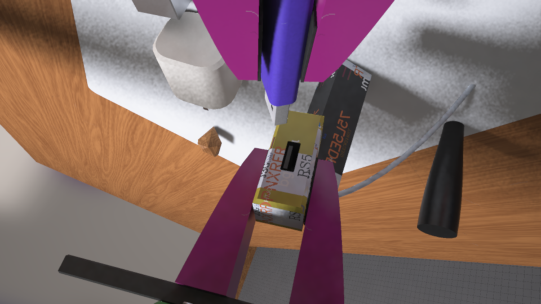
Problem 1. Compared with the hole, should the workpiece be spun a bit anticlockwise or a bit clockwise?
clockwise

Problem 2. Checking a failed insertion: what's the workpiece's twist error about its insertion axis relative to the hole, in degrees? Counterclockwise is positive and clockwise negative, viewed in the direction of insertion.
29.2°

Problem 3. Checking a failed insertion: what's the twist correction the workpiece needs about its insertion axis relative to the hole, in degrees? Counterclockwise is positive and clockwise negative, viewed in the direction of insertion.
-29.2°

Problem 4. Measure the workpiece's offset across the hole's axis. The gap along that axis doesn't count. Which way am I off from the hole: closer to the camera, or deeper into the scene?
Deeper into the scene.

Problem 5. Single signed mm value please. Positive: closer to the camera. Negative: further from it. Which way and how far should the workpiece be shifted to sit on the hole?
10.5

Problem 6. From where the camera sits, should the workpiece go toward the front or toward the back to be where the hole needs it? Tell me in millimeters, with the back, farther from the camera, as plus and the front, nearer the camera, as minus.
-10.5 mm

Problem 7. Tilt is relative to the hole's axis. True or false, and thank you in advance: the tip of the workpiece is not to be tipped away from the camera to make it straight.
True

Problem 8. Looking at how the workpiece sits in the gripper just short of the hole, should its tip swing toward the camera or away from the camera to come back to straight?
Its tip should swing 4.7° toward the camera.

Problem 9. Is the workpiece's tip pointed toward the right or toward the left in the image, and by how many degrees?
Toward the left, 4.8°

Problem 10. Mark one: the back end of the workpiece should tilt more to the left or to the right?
left

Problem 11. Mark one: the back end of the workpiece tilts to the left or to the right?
right

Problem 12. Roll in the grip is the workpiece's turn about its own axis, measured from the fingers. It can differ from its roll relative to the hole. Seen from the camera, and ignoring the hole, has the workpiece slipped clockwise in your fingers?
No

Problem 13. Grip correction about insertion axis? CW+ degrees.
+14.8°

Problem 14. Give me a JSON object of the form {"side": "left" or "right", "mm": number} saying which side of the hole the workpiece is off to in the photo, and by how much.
{"side": "left", "mm": 4.9}

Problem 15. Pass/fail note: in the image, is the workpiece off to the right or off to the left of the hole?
Off to the left

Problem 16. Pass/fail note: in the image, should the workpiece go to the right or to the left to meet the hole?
To the right
